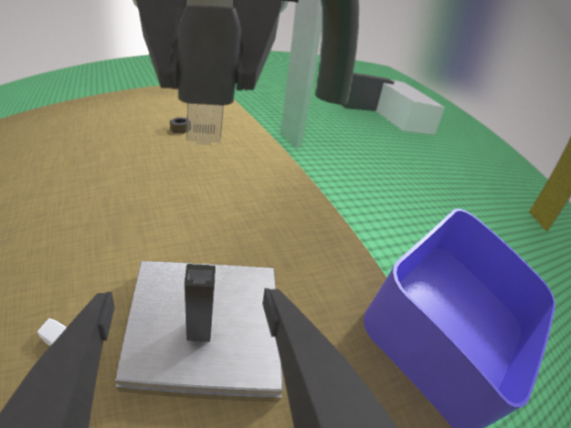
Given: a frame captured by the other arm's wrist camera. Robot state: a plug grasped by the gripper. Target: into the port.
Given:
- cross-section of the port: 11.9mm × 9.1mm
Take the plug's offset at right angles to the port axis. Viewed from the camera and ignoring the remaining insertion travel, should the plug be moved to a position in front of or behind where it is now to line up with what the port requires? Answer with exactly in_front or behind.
behind
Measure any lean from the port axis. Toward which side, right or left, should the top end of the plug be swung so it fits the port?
left
